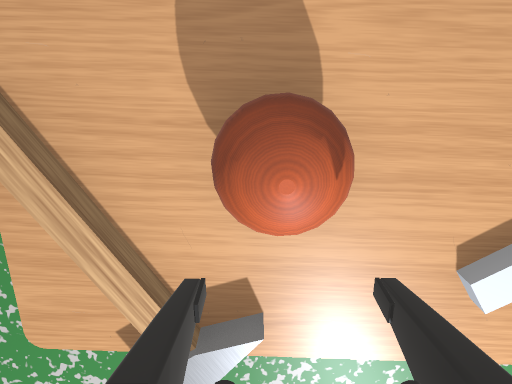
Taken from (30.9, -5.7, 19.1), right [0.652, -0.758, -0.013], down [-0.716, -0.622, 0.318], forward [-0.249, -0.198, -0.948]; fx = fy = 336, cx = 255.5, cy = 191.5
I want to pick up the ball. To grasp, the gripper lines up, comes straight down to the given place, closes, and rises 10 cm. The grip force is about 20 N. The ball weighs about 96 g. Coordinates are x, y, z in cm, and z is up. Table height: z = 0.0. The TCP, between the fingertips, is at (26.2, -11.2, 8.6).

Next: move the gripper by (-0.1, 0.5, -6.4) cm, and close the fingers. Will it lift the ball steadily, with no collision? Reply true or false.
false
